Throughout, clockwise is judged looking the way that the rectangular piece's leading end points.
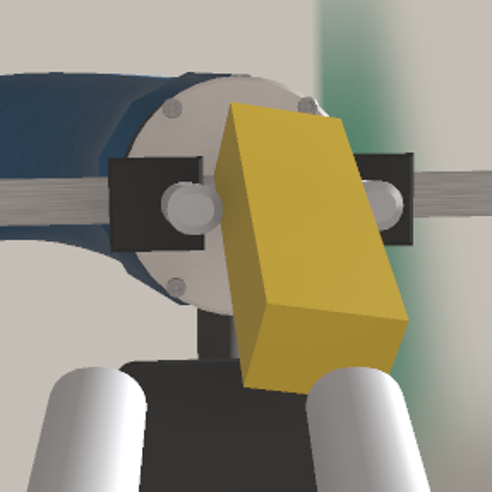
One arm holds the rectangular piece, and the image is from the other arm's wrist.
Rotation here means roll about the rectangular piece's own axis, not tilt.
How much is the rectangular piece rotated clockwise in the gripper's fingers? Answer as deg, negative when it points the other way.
-10.1

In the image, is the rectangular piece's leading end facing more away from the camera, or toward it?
Toward
